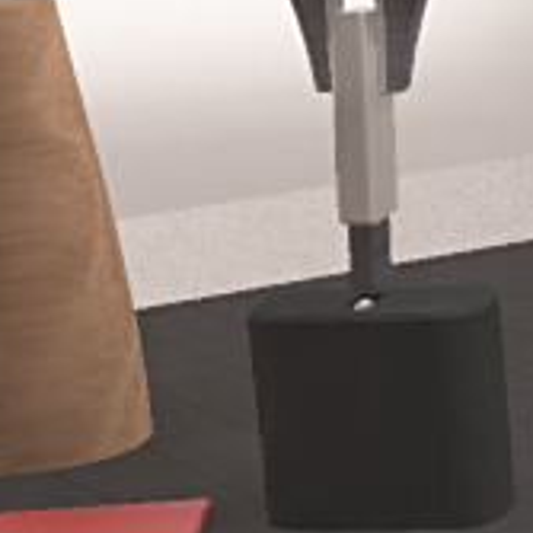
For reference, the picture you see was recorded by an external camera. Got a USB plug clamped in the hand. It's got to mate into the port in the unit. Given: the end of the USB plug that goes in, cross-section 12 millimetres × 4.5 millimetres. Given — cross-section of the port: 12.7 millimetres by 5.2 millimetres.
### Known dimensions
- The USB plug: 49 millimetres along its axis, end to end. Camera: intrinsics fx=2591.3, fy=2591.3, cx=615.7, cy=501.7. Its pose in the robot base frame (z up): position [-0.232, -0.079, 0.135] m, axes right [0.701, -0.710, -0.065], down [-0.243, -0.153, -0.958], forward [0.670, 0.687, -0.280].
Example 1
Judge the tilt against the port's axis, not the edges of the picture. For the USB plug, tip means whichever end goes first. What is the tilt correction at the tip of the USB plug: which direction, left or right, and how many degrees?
Right, 3°

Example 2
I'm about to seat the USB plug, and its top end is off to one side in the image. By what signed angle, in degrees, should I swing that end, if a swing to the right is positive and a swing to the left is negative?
-3°

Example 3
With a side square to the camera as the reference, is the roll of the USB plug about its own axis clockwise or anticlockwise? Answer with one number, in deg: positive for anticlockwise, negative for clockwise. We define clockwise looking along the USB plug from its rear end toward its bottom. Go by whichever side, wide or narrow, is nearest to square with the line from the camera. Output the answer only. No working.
-18

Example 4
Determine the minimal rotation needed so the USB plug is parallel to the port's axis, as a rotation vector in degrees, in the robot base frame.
[-2, -2, 0]

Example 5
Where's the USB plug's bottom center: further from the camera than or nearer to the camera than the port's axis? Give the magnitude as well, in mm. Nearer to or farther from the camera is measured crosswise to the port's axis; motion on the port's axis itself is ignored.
Hard to tell from this view: somewhere between 8.0 mm nearer and 5.0 mm further. A closer look or another angle would help.

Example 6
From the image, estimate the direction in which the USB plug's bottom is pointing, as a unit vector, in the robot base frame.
[-0.03, 0.04, -1.00]
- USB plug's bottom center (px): [371, 281]
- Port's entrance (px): [364, 300]
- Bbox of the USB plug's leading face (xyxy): [349, 274, 392, 289]
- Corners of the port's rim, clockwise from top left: [340, 308], [361, 293], [388, 292], [368, 307]
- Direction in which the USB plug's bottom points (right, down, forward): [0.02, 0.96, 0.29]

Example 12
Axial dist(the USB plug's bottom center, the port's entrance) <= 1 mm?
No
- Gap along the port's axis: 3.7 mm
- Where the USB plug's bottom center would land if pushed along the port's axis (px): [373, 301]
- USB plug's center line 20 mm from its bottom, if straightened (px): [361, 173]
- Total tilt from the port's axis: 3°
